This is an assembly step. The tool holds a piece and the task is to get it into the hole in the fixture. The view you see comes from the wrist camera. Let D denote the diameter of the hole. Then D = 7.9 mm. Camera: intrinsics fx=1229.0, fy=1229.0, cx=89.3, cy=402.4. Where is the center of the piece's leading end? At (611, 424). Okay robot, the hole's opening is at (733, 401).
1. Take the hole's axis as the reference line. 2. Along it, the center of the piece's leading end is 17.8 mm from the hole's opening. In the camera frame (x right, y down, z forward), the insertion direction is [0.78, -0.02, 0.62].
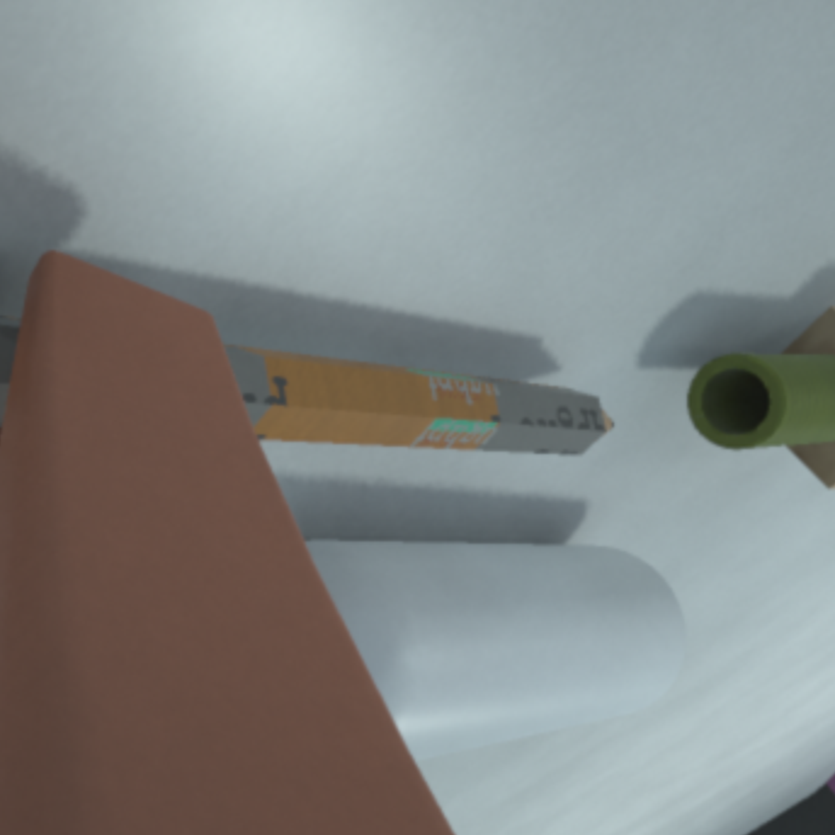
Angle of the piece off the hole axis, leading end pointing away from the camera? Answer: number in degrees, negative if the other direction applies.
4.6
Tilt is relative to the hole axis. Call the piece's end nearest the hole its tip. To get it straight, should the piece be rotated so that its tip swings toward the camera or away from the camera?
Toward the camera
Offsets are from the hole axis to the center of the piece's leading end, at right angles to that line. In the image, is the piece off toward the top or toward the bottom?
Bottom
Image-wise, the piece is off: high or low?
Low
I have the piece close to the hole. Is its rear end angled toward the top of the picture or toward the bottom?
Top
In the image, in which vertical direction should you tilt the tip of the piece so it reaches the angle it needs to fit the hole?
Up
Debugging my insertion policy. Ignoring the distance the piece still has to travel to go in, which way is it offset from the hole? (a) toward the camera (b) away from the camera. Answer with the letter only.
b
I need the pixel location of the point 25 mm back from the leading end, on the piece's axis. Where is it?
(497, 414)
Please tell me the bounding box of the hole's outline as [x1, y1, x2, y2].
[699, 368, 768, 435]
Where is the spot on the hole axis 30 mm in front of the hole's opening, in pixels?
(598, 406)
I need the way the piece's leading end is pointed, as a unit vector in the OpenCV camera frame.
[0.73, 0.05, 0.68]
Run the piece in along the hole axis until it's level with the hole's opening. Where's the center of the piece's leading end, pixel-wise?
(687, 420)
